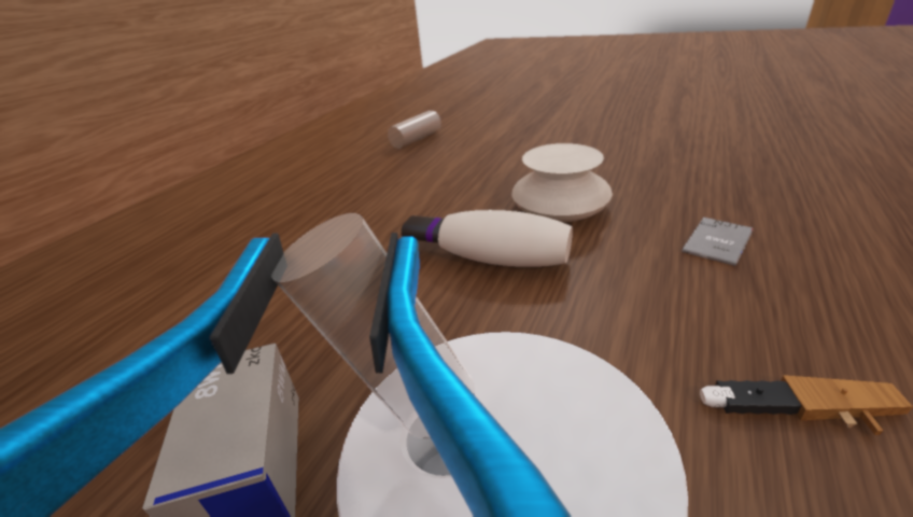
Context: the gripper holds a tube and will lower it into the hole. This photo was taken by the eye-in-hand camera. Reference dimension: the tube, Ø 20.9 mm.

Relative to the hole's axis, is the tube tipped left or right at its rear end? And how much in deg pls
Left, 21°
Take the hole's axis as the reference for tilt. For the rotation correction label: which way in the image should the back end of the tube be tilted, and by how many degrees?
Right, 21°
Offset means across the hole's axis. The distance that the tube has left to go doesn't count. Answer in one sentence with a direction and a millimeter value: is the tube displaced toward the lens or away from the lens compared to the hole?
It is displaced 2 mm toward the lens.
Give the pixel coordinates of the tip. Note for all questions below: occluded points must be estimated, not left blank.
(439, 403)
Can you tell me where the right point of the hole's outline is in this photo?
(485, 426)
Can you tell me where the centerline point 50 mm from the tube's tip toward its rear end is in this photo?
(327, 258)
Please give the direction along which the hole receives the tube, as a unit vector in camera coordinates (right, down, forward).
[0.09, 0.83, 0.55]
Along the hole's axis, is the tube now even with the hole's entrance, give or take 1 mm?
No
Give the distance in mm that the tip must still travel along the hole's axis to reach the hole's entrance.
16 mm
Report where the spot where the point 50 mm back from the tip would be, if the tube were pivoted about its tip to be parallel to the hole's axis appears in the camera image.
(412, 236)
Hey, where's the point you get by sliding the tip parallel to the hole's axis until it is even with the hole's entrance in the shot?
(446, 441)
